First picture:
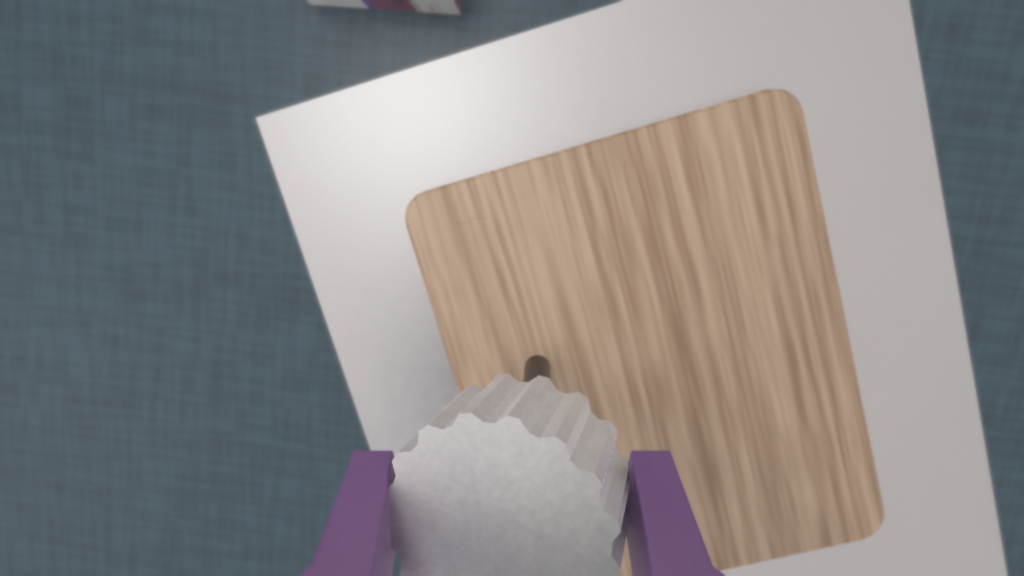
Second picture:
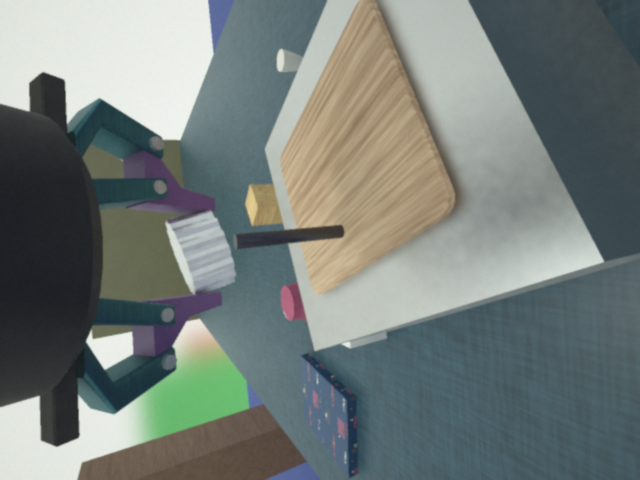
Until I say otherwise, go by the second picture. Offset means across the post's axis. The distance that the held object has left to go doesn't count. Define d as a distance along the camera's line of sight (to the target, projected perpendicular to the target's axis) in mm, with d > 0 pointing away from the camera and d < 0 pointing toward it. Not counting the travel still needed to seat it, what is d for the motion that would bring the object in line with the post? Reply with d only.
-1.2
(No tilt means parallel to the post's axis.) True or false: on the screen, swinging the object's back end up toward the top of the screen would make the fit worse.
False
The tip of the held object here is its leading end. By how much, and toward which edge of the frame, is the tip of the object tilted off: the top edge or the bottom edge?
13° toward the top edge
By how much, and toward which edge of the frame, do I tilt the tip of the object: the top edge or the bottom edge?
13° toward the bottom edge
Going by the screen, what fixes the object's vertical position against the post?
Bring it higher
